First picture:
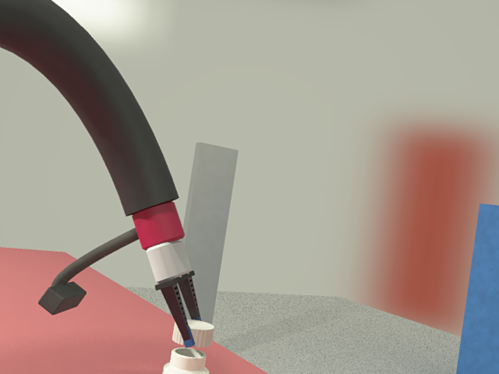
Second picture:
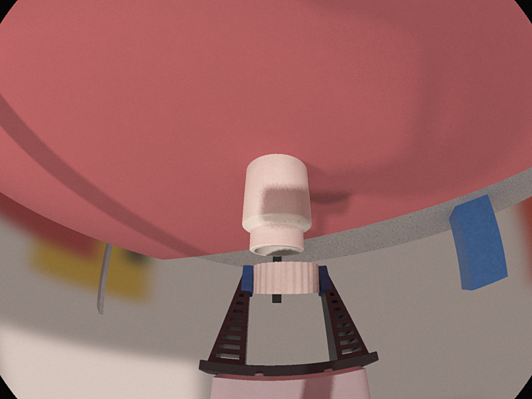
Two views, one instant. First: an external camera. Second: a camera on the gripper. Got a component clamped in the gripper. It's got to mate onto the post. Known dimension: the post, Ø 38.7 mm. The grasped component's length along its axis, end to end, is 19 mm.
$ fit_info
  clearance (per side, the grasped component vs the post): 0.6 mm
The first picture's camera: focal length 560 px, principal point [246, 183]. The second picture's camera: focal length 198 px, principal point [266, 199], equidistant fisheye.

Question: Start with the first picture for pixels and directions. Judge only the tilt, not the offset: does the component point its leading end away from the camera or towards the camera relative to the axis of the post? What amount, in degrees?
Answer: 0 degrees
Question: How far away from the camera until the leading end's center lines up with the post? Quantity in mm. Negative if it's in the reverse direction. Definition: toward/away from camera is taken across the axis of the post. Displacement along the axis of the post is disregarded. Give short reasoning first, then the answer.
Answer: The first picture: leading end at [192, 341], post at [189, 352]
The second picture: leading end at [286, 266], post at [276, 251]
Let g be the gap along the axis, d the offset away from the first picture's camera, and s the offset to the right in the first picture
s ≈ 1.3 mm
In the first picture it looks 12.3 mm out along the axis: 0.96 g + 0.27 d = 12.3
In the second picture it looks 6.6 mm across the axis (right is positive): 0.99 d + 0.12 s = 6.6
Solving: g = 11.0 mm, d = 6.5 mm
Answer: -6.5
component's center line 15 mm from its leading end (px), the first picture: [194, 328]
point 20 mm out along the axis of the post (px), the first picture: [191, 334]
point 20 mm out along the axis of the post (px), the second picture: [276, 279]
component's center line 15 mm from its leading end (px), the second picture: [286, 287]
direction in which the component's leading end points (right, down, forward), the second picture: [0.02, -0.89, 0.46]
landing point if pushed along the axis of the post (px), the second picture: [285, 251]
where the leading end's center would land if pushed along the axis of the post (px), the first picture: [190, 351]
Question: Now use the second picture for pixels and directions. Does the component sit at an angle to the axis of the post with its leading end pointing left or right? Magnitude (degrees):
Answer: 0 degrees
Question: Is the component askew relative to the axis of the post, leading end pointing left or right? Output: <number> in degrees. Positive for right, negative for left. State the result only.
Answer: 0
